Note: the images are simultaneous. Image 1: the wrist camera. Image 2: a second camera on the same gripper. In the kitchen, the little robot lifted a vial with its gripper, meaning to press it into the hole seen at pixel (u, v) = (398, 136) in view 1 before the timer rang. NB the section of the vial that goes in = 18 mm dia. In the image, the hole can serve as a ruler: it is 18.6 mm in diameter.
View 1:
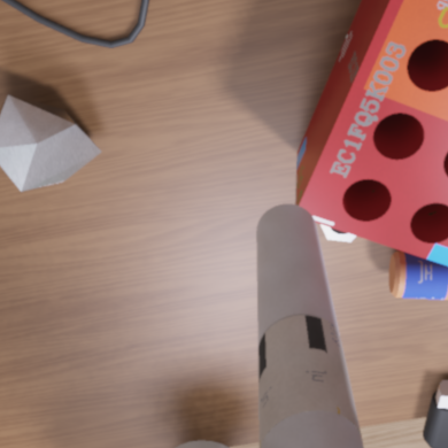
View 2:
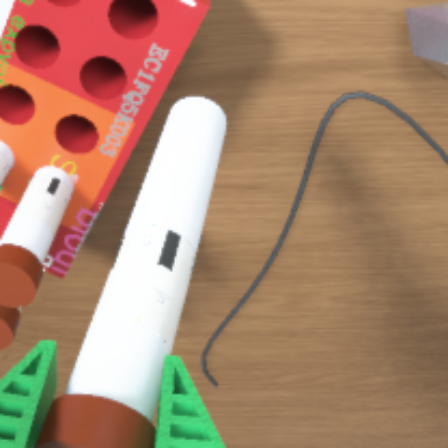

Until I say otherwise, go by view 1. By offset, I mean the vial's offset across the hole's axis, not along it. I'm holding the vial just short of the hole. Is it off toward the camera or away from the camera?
It's off away from the camera.
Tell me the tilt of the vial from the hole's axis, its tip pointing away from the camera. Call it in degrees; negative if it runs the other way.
+6
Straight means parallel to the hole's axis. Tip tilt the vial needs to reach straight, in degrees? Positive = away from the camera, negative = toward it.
-6°
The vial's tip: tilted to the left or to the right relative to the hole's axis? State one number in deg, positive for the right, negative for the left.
-6
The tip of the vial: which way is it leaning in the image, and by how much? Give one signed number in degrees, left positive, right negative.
6°
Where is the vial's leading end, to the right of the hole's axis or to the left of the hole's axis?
Left
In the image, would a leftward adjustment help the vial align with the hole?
No
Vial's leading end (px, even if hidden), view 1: (286, 229)
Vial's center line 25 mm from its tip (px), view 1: (291, 272)
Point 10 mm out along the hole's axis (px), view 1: (402, 149)
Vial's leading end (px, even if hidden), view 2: (198, 120)
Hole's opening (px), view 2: (103, 78)
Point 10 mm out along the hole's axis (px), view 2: (97, 89)
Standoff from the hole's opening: 4.44 cm
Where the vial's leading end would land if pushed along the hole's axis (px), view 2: (206, 64)
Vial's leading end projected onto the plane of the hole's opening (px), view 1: (290, 162)
